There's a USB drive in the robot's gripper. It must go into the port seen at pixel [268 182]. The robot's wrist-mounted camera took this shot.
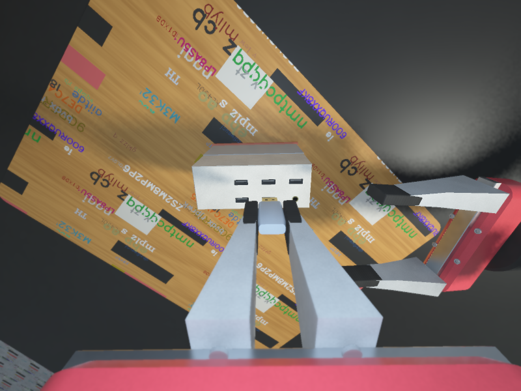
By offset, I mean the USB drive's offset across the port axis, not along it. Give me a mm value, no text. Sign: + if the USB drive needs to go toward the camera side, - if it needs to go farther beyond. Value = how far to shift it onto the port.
6.0

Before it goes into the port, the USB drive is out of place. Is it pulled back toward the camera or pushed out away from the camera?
Pushed out

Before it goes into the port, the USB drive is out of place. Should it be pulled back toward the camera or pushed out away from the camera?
Pulled back

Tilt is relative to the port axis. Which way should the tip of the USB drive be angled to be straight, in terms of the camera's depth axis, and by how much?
Toward the camera, 4°

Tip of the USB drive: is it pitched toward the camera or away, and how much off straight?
Away, 4°
